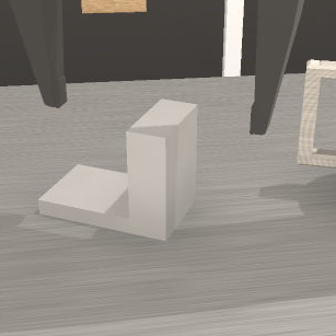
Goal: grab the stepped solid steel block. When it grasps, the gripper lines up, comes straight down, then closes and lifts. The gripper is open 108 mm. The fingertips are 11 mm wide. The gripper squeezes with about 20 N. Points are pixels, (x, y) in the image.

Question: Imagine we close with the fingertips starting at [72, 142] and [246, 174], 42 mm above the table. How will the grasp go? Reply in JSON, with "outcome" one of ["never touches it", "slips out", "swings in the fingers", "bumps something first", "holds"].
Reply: {"outcome": "holds"}
